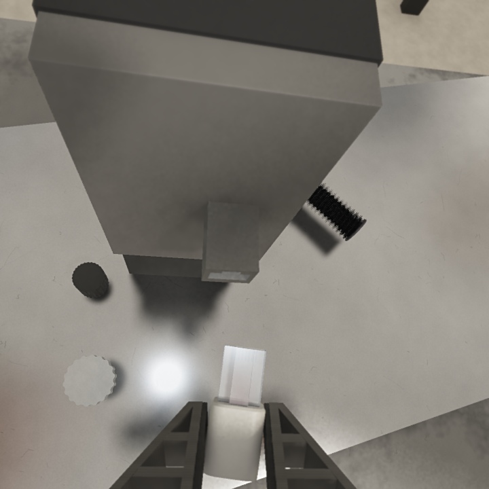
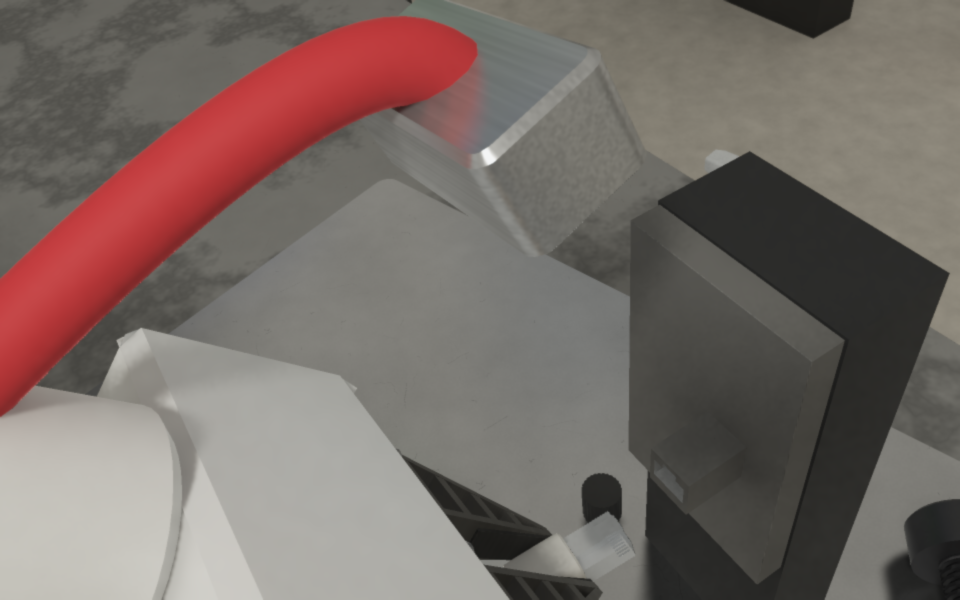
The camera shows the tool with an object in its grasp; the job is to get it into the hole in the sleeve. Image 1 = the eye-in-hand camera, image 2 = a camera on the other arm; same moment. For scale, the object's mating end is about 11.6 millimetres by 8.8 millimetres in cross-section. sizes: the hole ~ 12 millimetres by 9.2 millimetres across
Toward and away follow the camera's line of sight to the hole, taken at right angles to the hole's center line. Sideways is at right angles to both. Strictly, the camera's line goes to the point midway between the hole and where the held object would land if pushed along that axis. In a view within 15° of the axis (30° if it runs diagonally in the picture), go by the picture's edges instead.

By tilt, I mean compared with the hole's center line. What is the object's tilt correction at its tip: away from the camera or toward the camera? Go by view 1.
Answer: The tip needs 5.7° away from the camera.
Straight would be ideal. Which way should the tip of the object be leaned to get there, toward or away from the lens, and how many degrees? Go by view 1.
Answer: Away from the lens, 5.7°
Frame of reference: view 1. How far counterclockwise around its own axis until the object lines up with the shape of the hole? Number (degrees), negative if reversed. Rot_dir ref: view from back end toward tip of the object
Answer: -9.5
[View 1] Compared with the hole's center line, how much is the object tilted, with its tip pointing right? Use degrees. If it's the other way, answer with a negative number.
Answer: 6.8
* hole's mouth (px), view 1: (228, 276)
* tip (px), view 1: (245, 347)
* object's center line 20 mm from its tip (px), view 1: (236, 421)
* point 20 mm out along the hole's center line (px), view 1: (227, 344)
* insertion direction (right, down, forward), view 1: [0.01, -0.95, 0.31]
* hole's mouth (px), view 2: (668, 481)
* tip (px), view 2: (622, 532)
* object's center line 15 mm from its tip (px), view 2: (574, 561)
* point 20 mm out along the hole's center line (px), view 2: (612, 519)
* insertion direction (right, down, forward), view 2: [0.84, -0.45, 0.30]
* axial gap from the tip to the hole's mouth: 20.7 mm
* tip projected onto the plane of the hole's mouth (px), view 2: (681, 492)
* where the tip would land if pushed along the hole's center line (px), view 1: (246, 276)
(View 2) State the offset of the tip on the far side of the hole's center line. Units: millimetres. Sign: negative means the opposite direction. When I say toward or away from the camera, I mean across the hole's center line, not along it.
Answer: -2.8
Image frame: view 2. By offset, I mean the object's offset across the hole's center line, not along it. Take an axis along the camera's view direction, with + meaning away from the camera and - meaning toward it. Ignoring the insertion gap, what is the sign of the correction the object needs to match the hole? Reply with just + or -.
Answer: +
